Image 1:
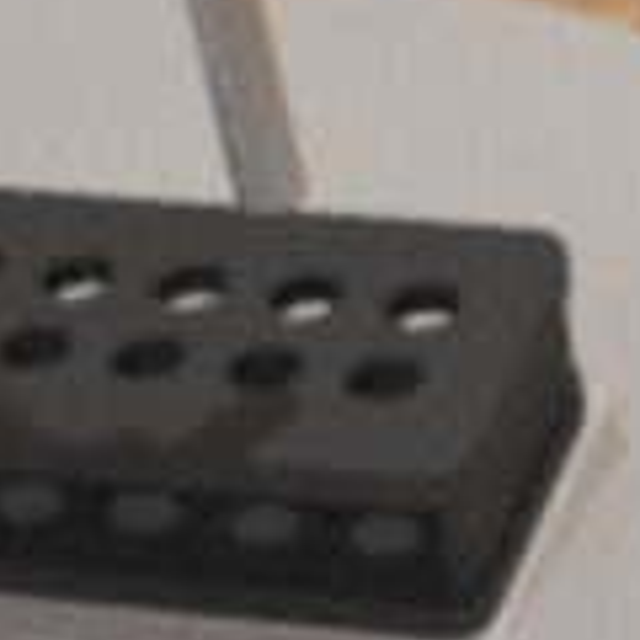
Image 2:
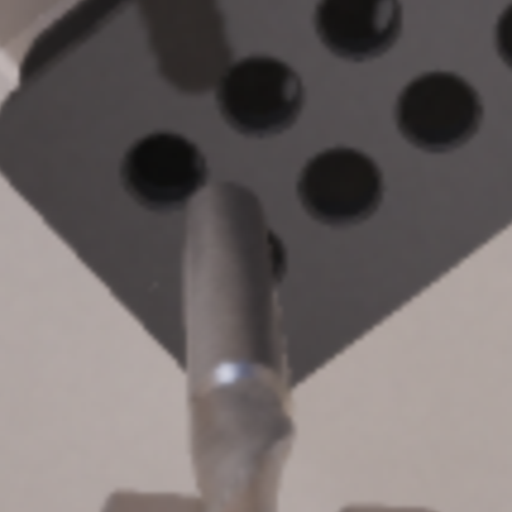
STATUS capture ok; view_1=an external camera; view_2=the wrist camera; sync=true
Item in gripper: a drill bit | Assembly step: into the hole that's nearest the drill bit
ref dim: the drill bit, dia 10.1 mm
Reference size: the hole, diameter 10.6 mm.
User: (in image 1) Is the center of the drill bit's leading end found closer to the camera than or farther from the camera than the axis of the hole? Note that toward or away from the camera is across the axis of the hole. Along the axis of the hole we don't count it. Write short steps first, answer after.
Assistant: Image 1: leading end at [274, 201], hole at [264, 364]
Image 2: leading end at [223, 217], hole at [260, 96]
Let g be the gap along the axis, d the offset away from image 1's camera, and s the offset to the right in image 1
s ≈ 5.1 mm
In image 1 it looks 22.2 mm out along the axis: 0.82 g + 0.58 d = 22.2
In image 2 it looks -3.5 mm across the axis (right is positive): 0.93 d - 0.38 s = -3.5
Solving: g = 28.3 mm, d = -1.7 mm
Final answer: Closer
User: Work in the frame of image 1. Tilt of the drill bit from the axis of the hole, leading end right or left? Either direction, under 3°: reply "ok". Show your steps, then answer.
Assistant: Leading end at [274, 201]
30 mm back along its center line: [227, 13]
If it were straight, that would be at [243, 18]
The difference has a component of 14.8 px left
At about 7.38 px/mm, that's 14.8 / 7.38 = 2.0 mm
Its rear end leans asin(2.0 / 30) = 4° that way, so its leading end points right
Final answer: Right
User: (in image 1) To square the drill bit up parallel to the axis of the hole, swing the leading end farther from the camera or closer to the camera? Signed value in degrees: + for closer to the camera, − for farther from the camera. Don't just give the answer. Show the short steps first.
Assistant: Leading end at [274, 201]
30 mm back along its center line: [227, 13]
If it were straight, that would be at [243, 18]
The difference has a component of 8.2 px farther from the camera
At about 3.86 px/mm, that's 8.2 / 3.86 = 2.1 mm
Its rear end leans asin(2.1 / 30) = 4° that way, so its leading end points closer to the camera
Final answer: -4
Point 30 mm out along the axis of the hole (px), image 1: [234, 191]
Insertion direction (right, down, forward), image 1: [0.12, 0.77, 0.62]
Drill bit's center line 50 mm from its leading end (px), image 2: [246, 464]
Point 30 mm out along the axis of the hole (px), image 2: [253, 194]
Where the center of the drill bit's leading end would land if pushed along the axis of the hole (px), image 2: [233, 122]
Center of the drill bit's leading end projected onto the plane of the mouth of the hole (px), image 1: [301, 365]
